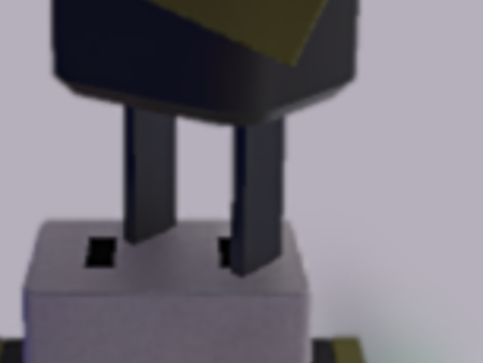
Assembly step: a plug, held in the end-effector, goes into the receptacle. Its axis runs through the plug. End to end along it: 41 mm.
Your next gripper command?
Turn the plug 39 degrees counterclockwise, as seen from its back end. Move the plug 3.3 mm left. Then guide it straight in.
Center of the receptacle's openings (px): (167, 252)
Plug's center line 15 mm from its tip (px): (202, 100)
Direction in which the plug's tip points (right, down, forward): [0.00, 0.96, 0.27]
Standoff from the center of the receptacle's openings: 0.3 mm
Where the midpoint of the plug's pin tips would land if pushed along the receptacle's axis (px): (201, 254)
